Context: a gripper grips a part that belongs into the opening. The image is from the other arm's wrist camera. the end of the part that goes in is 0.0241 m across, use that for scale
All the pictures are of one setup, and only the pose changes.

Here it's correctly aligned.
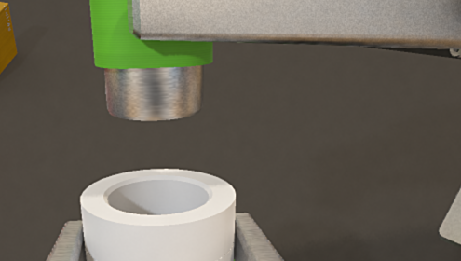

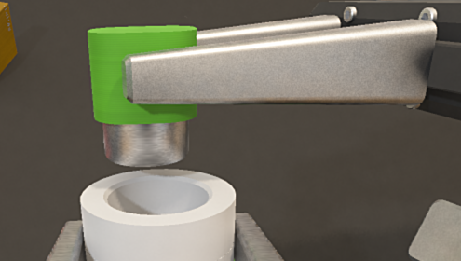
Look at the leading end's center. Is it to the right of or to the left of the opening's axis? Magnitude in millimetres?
3 mm left
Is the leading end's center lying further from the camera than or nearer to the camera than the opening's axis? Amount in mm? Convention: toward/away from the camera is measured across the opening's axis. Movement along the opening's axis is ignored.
13 mm further
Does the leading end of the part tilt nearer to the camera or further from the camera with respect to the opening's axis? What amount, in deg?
0°
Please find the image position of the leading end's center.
[147, 154]
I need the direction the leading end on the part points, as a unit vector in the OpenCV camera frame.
[0.02, 0.91, 0.40]
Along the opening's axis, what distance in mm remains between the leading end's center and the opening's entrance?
7 mm

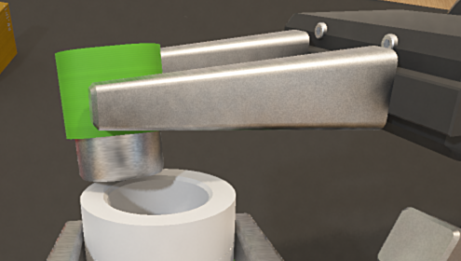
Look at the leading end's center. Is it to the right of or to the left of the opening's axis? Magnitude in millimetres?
10 mm left
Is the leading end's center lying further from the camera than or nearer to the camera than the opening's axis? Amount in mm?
11 mm further
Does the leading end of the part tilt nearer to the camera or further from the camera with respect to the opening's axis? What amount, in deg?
10° nearer
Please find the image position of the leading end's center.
[122, 173]
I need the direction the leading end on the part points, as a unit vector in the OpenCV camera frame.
[0.09, 0.97, 0.24]
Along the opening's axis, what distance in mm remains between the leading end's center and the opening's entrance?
2 mm

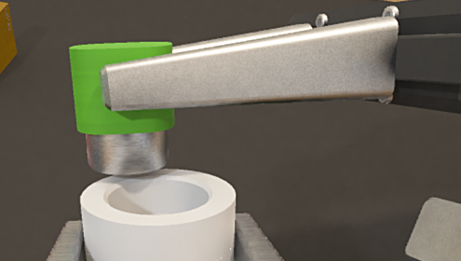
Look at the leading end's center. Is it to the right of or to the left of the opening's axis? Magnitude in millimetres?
8 mm left
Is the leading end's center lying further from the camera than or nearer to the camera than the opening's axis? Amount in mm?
19 mm further
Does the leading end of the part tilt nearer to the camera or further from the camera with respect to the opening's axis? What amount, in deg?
2° nearer
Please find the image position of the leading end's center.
[128, 163]
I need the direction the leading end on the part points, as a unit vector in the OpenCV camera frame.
[0.03, 0.93, 0.38]
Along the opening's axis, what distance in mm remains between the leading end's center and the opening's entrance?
3 mm

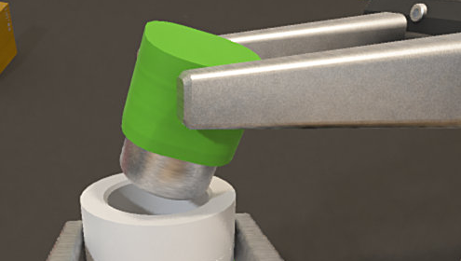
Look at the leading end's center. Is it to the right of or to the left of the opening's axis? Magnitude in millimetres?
2 mm right
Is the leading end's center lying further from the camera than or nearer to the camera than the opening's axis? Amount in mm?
3 mm nearer
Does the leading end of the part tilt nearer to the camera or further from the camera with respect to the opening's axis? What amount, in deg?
12° further
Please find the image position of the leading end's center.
[164, 173]
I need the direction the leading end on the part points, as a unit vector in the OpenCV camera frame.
[-0.28, 0.78, 0.56]
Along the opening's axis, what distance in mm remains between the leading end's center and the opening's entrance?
6 mm

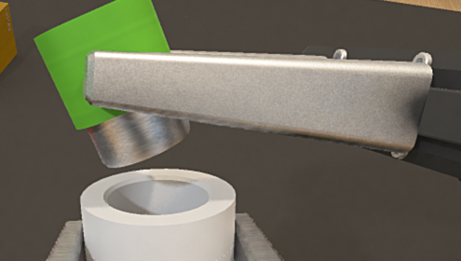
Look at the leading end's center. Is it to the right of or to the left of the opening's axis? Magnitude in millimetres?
2 mm left
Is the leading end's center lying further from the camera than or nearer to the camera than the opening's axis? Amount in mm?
2 mm nearer
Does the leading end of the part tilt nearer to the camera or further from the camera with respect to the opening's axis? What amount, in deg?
3° nearer
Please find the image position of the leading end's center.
[147, 147]
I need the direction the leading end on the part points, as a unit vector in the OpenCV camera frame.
[0.37, 0.86, 0.34]
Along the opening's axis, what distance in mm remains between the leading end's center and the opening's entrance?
13 mm

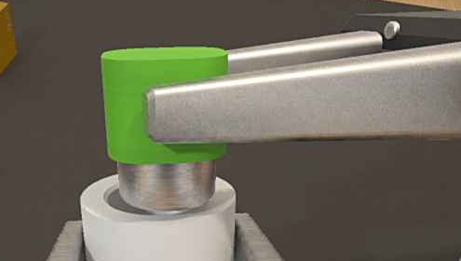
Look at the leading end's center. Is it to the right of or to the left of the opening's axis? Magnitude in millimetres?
2 mm right
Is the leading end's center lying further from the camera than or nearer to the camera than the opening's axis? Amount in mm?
8 mm nearer
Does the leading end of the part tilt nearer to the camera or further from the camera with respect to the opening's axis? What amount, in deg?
0°
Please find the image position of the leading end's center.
[167, 193]
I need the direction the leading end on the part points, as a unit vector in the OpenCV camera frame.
[0.03, 0.92, 0.40]
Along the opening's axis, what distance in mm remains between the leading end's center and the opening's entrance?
3 mm

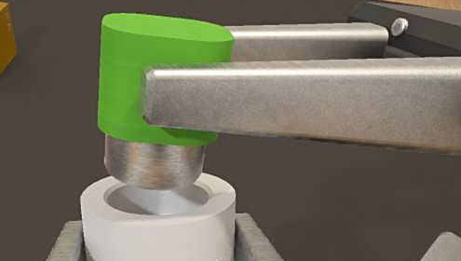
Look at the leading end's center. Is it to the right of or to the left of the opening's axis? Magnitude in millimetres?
1 mm left
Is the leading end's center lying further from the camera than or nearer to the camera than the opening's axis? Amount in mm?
8 mm nearer
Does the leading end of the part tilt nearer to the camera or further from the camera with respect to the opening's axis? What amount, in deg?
7° further
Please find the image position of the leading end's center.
[152, 169]
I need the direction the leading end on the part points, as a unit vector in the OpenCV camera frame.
[-0.11, 0.86, 0.50]
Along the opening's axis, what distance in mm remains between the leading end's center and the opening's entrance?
9 mm
